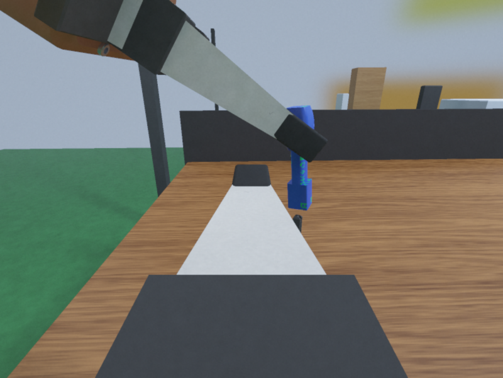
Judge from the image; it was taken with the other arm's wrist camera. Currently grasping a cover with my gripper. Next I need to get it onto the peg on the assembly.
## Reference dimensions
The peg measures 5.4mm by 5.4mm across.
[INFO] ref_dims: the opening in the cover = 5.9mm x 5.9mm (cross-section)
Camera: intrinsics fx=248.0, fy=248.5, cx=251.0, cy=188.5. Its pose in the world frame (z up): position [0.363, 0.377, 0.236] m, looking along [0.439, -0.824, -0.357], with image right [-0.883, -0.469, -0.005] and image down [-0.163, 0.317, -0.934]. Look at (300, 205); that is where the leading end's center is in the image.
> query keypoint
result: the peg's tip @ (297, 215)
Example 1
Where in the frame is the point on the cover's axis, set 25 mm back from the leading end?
(299, 160)
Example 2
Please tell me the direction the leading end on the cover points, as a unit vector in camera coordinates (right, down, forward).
[0.09, 0.93, 0.36]
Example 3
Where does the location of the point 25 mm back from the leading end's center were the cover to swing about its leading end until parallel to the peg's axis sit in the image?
(303, 160)
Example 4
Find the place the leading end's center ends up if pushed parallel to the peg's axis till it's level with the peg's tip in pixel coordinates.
(297, 243)
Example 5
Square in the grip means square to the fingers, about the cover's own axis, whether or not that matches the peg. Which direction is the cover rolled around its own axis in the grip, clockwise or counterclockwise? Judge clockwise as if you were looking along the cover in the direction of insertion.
Clockwise
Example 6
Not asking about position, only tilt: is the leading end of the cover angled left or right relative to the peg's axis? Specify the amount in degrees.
4° right
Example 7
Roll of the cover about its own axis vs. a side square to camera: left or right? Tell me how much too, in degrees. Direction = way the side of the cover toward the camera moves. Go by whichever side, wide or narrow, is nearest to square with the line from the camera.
17° left
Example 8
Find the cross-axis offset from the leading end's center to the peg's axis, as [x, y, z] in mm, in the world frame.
[10.9, -33.8, 0.0]
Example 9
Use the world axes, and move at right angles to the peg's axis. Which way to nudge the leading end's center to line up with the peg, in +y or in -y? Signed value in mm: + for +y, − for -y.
-33.8
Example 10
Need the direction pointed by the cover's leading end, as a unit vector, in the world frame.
[-0.07, -0.04, -1.00]
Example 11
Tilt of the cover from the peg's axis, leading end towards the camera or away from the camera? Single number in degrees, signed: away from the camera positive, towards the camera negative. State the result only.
1
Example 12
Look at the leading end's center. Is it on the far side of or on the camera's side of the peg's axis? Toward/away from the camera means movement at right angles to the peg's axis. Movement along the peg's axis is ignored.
Camera's side
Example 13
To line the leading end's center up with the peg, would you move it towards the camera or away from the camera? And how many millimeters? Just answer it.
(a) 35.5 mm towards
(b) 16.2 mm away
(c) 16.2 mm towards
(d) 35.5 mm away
d
